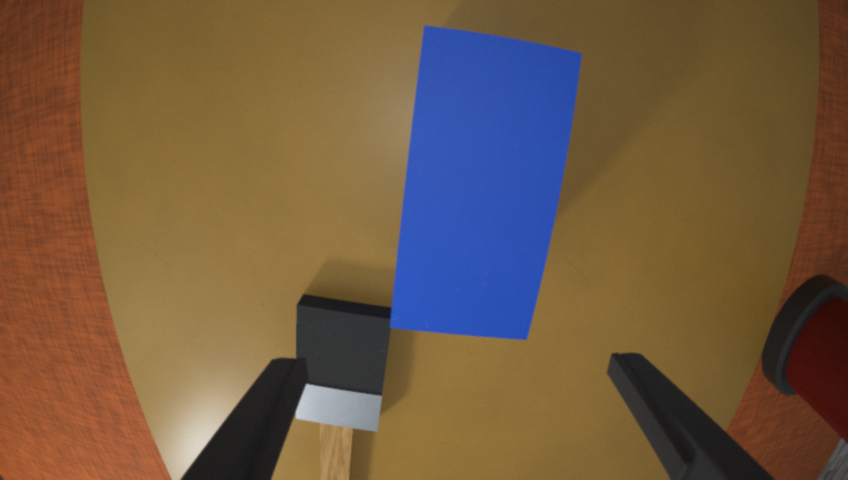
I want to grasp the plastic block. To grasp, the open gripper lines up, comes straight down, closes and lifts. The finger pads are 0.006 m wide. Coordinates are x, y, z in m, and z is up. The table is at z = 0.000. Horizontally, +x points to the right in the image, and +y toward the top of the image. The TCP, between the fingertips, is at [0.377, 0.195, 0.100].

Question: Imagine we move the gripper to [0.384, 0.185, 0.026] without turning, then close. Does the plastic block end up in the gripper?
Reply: Yes

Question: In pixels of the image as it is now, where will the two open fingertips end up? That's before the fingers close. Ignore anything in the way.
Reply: [371, 283] and [552, 282]

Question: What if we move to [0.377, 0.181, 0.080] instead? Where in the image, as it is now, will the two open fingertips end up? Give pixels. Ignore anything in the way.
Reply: [329, 366] and [575, 363]

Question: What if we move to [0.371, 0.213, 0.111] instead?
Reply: [261, 324] and [618, 322]
